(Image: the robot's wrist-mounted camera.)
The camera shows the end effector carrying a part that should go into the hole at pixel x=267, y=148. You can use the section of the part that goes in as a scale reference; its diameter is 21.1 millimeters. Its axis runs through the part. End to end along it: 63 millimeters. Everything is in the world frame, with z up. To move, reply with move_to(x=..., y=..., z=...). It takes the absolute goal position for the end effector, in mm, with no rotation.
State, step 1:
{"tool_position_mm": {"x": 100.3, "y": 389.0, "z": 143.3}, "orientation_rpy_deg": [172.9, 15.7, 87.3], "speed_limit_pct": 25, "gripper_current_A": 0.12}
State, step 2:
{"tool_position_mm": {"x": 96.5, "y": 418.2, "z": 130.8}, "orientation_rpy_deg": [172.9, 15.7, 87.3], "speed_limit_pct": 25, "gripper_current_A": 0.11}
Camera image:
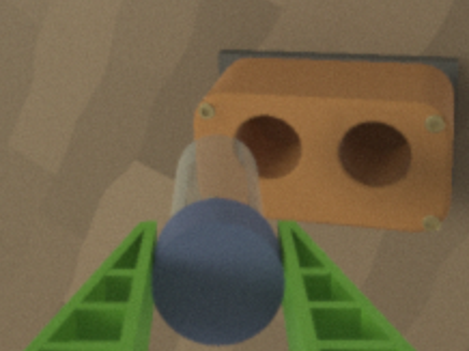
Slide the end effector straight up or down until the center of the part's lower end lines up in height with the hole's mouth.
move_to(x=96.5, y=418.2, z=86.3)

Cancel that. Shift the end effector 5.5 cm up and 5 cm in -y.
move_to(x=96.5, y=368.2, z=185.8)
